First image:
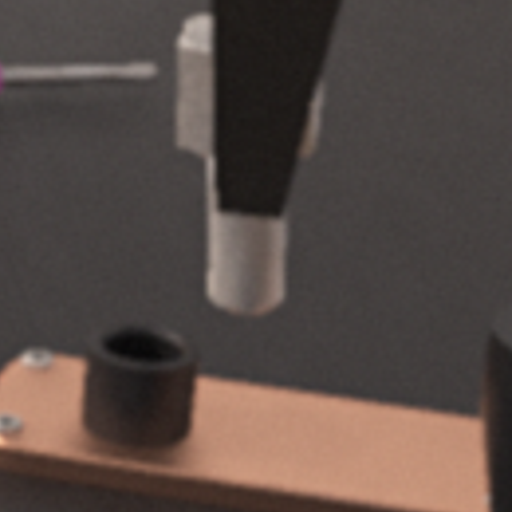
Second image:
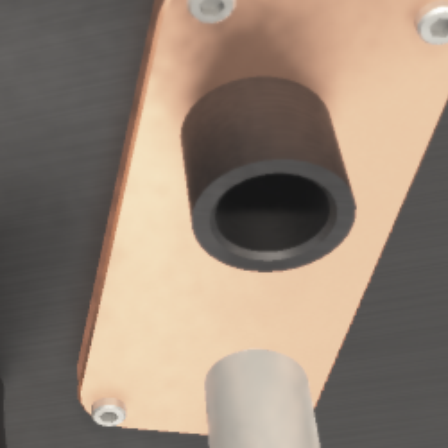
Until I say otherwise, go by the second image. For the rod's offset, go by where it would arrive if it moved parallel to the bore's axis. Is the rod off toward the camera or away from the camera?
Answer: away from the camera
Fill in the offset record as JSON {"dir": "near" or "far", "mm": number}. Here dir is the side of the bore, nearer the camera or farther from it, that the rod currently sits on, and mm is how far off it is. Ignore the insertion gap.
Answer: {"dir": "far", "mm": 15}
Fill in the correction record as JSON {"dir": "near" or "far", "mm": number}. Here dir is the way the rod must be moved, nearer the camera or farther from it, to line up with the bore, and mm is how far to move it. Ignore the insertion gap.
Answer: {"dir": "near", "mm": 15}
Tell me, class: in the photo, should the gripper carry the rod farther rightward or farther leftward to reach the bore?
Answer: It should carry it farther rightward.
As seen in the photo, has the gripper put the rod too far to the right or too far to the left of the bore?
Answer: It has put it too far to the left.
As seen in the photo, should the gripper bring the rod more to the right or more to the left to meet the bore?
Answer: It should bring it more to the right.
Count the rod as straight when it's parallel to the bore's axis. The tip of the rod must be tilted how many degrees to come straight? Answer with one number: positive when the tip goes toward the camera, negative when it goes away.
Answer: +6°
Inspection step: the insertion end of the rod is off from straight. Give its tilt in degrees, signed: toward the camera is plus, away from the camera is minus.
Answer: -6°
